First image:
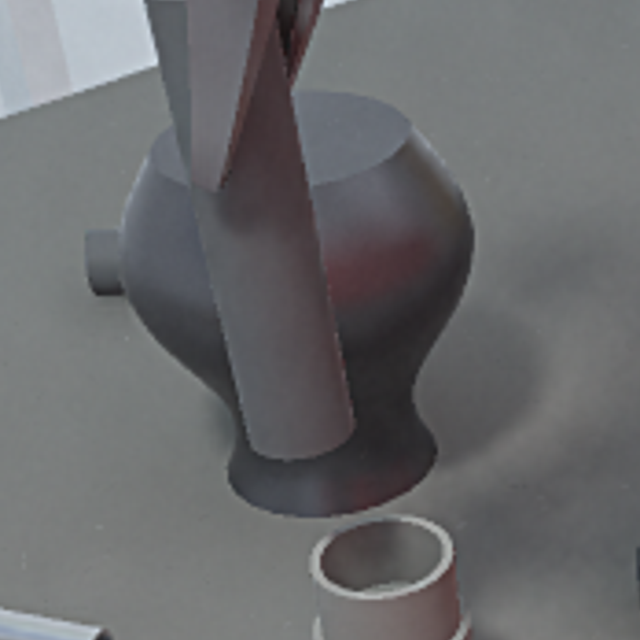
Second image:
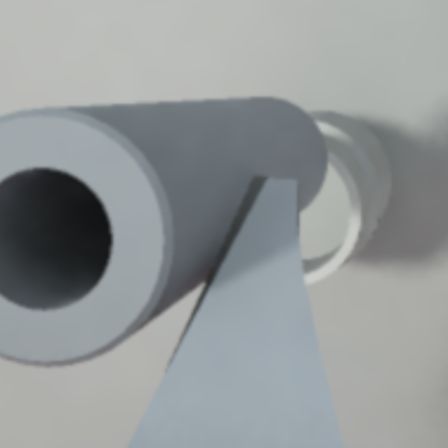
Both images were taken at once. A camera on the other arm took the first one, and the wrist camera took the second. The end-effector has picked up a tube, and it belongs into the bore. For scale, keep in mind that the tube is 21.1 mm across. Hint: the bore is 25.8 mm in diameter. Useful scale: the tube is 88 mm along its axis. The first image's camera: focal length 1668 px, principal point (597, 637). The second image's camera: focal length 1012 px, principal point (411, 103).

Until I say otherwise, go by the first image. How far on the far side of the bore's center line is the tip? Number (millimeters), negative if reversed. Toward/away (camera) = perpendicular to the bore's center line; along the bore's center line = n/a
7
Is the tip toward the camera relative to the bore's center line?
No
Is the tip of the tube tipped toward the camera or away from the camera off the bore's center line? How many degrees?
1 degree toward
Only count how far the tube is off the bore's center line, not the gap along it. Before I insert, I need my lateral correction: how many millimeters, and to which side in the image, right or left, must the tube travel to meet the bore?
12 mm, right
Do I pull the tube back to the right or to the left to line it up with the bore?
right
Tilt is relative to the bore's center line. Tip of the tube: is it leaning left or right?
Right.
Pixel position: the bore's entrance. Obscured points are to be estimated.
(381, 555)
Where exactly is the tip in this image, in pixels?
(302, 431)
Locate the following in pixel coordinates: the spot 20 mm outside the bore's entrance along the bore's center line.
(369, 473)
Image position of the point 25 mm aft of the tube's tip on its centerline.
(277, 316)
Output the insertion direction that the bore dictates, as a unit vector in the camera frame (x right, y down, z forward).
[0.04, 0.78, 0.62]
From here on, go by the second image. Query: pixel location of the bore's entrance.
(285, 212)
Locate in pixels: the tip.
(265, 159)
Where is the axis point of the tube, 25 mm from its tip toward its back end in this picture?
(229, 172)
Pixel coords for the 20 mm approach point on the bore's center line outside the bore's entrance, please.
(264, 231)
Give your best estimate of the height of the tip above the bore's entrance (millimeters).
28
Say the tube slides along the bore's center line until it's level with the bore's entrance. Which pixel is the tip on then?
(294, 143)
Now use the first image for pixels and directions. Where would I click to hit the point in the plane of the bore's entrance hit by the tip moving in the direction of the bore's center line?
(322, 546)
